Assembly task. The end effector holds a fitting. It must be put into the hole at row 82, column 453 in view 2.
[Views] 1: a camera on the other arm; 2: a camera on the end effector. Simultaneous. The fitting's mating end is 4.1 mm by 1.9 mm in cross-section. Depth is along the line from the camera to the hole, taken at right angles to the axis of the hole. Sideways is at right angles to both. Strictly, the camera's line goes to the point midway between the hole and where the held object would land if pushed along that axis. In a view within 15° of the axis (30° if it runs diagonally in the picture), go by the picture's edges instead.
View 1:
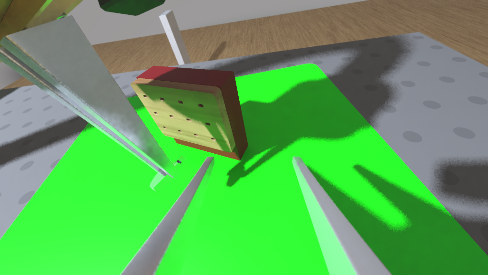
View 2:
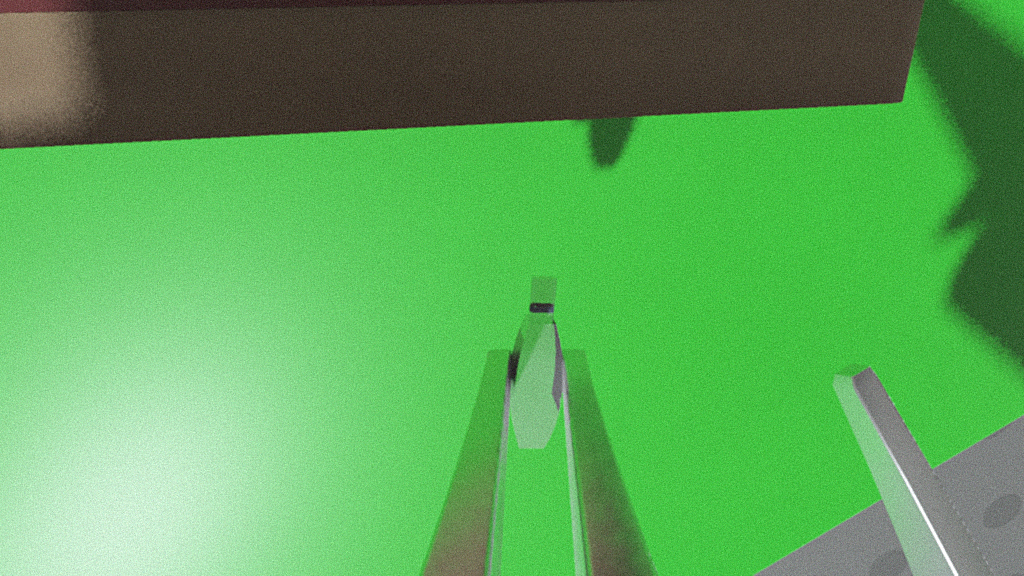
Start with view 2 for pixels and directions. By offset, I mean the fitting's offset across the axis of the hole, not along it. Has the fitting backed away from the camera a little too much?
No
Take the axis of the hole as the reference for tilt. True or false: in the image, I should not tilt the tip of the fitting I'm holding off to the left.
False
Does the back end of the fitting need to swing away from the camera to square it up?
Yes
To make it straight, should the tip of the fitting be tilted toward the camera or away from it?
The tip should be tilted 4° toward the camera.
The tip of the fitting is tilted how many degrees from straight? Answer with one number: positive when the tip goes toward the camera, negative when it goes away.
-4°
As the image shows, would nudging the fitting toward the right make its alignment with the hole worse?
Yes
